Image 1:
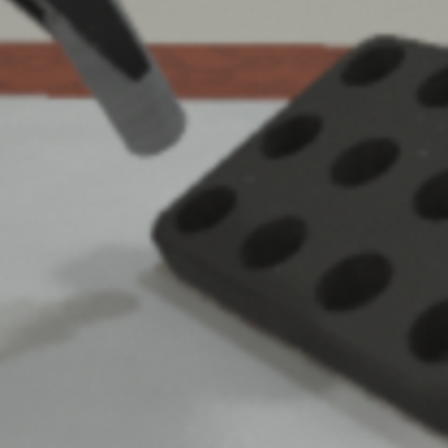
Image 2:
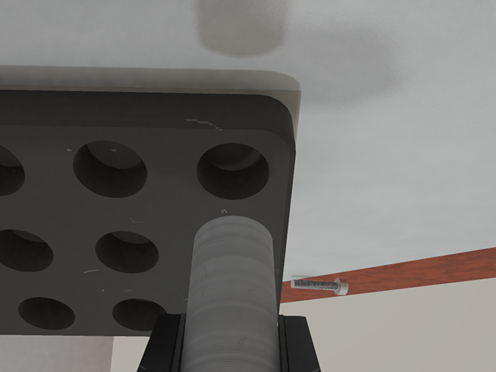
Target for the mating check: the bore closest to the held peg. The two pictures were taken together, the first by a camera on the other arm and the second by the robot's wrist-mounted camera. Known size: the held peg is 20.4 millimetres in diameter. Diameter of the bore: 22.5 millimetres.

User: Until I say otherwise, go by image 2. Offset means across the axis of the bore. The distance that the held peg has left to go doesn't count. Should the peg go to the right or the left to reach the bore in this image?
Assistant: The left

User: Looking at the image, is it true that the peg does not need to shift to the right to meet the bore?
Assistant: Yes

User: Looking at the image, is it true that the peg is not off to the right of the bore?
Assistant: No
